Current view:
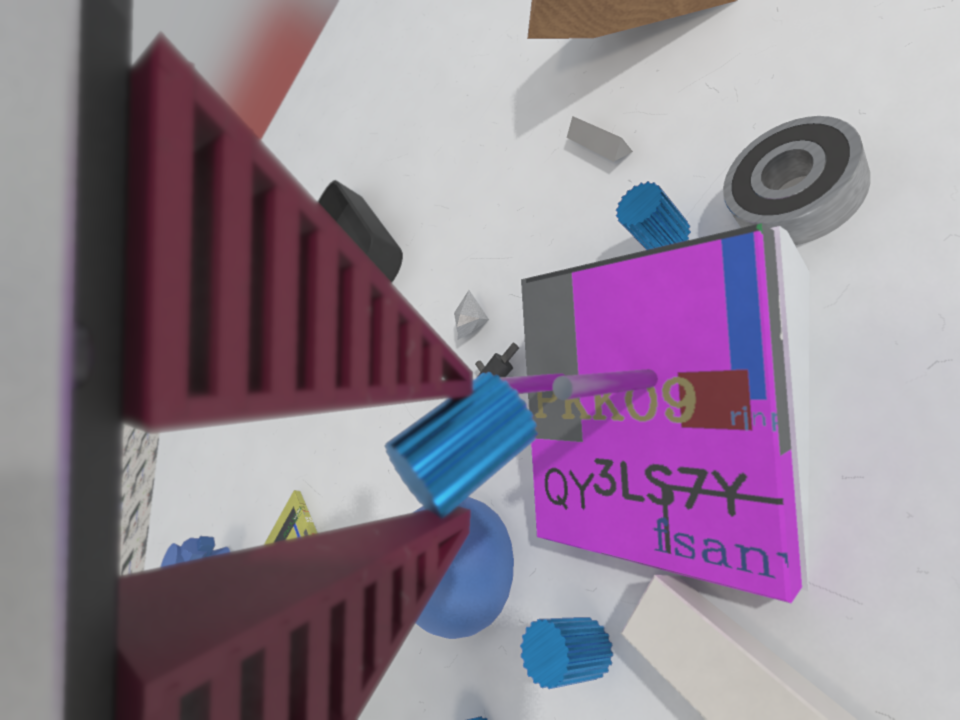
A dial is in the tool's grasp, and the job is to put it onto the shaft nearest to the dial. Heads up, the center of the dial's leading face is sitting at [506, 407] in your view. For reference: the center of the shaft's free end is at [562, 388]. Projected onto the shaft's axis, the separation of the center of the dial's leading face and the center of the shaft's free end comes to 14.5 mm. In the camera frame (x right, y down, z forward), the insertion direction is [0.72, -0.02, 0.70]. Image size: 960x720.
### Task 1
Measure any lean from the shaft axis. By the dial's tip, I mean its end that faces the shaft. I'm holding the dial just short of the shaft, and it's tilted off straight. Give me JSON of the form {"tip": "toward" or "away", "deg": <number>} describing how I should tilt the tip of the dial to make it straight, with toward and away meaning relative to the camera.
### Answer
{"tip": "away", "deg": 20}
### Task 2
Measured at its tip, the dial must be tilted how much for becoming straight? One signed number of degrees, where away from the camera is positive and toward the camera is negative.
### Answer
+20°
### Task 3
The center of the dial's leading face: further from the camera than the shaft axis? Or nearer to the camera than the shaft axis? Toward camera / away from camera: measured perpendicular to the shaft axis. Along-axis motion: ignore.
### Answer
Further
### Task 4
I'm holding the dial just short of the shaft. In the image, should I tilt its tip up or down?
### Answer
Down
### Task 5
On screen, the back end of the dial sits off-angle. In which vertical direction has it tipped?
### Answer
Down
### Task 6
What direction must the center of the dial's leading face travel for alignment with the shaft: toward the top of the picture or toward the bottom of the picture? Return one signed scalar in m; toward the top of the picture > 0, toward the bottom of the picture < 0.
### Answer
0.0025
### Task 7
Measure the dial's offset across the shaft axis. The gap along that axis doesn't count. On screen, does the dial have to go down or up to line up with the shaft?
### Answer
Up
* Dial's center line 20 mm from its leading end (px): [426, 470]
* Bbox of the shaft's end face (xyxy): [552, 376, 572, 399]
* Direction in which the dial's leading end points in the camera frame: [0.75, -0.52, 0.41]
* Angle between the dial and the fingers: 38°
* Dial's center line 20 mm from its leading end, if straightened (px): [427, 418]
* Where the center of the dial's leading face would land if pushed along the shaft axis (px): [550, 401]
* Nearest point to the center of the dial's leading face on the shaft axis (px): [518, 392]
